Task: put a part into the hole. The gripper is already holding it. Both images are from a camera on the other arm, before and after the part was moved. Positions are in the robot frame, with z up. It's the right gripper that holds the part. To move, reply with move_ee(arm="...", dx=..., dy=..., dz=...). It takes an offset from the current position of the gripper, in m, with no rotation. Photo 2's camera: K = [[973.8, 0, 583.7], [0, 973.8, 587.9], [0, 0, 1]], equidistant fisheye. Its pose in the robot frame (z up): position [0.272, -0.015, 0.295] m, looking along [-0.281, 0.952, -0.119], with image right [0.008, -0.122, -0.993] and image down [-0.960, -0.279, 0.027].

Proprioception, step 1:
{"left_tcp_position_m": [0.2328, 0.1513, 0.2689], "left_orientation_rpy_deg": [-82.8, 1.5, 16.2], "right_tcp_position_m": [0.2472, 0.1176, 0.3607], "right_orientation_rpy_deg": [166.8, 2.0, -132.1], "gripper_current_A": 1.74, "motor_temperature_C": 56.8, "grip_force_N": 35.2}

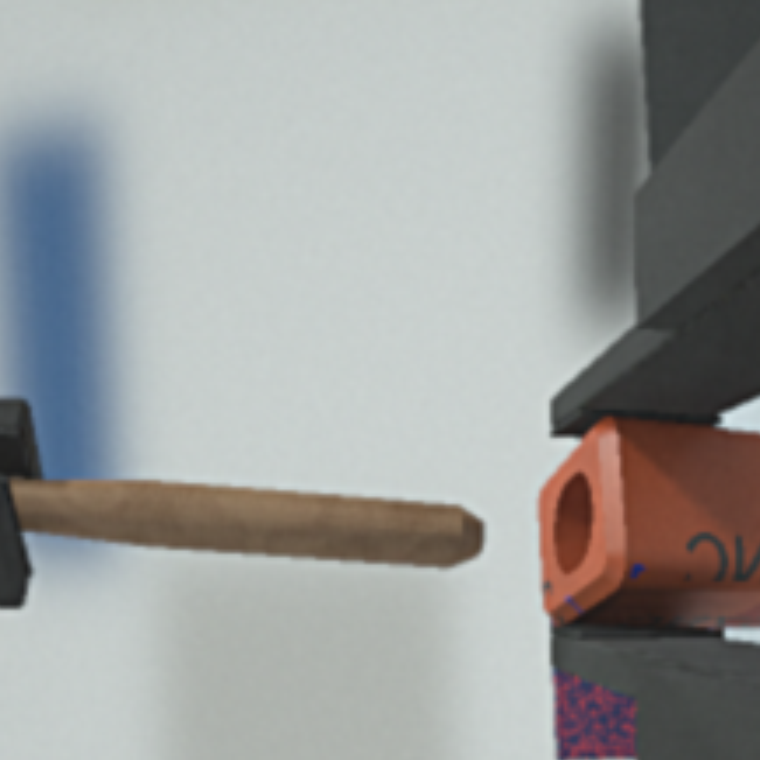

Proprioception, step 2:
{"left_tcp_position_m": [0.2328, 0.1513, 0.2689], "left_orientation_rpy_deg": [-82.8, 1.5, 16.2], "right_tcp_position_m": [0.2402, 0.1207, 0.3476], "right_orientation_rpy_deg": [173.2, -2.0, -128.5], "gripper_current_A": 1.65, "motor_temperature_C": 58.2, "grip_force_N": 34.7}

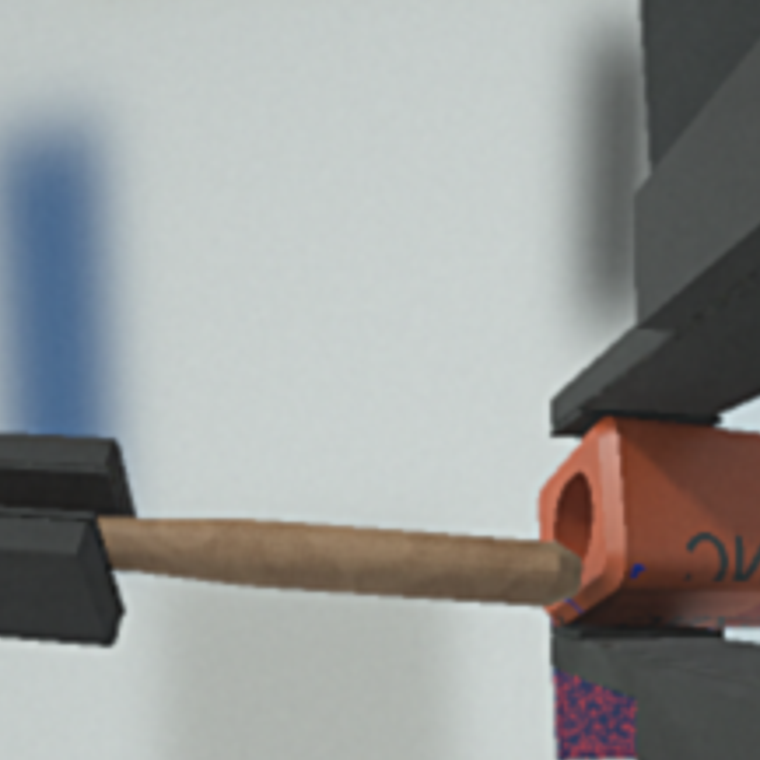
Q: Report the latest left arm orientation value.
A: [-82.8, 1.5, 16.2]
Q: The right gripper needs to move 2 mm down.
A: move_ee(arm="right", dx=0.0000, dy=0.0000, dz=-0.0020)
